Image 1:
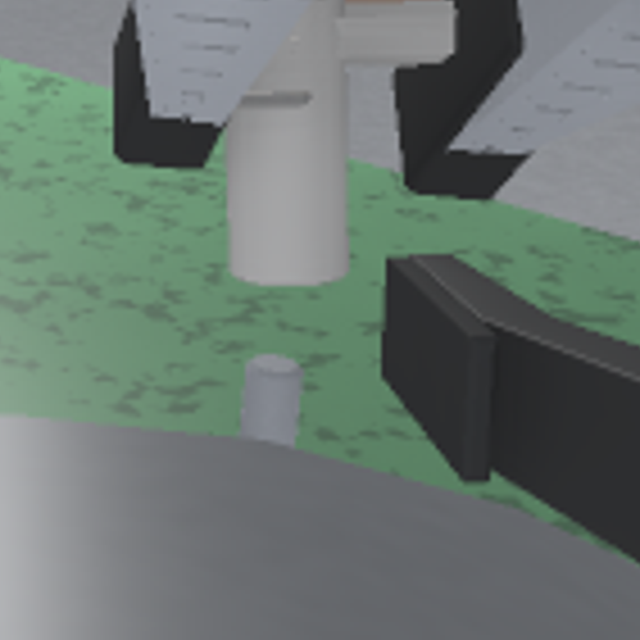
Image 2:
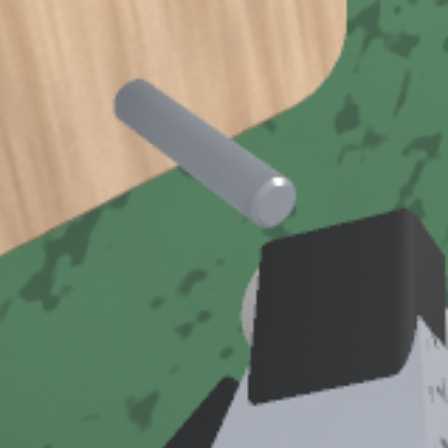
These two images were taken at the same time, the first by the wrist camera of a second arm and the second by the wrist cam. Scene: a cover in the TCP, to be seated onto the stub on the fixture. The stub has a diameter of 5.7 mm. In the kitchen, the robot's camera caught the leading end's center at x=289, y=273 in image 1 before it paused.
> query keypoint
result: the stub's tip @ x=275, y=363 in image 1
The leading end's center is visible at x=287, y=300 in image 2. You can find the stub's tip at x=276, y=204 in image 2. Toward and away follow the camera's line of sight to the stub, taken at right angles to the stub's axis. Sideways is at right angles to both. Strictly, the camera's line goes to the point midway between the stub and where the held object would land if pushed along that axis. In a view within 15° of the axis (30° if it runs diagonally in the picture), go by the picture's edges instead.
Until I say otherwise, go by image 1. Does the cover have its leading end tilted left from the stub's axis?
No
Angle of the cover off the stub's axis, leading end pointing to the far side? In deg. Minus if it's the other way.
-4
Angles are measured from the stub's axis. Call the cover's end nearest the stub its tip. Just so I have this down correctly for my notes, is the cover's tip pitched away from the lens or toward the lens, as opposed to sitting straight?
Toward
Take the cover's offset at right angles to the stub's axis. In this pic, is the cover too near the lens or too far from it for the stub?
Too near
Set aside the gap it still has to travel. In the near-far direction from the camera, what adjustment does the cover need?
Move it farther from the camera.
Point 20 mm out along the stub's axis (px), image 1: x=295, y=173
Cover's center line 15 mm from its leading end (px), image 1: x=284, y=117
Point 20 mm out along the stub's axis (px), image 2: x=392, y=289
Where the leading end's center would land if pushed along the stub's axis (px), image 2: x=222, y=247
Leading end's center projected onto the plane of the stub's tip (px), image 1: x=276, y=390
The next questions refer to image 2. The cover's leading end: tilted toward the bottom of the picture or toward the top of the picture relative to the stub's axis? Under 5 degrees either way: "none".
Down
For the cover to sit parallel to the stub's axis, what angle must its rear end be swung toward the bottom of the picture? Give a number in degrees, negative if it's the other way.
7
